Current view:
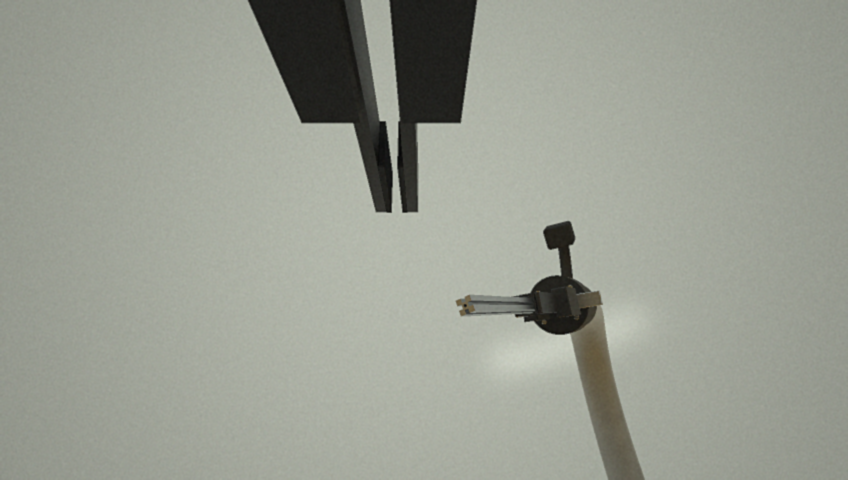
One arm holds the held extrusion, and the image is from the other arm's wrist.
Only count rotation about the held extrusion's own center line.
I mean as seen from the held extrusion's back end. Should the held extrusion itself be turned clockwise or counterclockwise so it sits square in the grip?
counterclockwise
